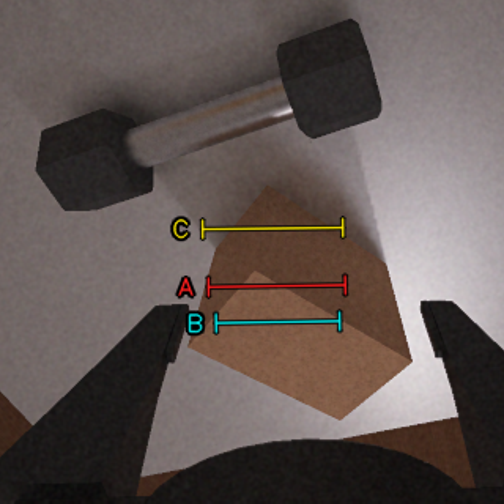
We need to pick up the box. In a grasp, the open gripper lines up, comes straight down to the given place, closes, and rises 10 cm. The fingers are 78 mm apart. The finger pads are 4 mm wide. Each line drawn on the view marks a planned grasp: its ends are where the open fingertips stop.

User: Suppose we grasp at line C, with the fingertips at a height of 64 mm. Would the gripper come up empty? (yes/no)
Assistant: yes
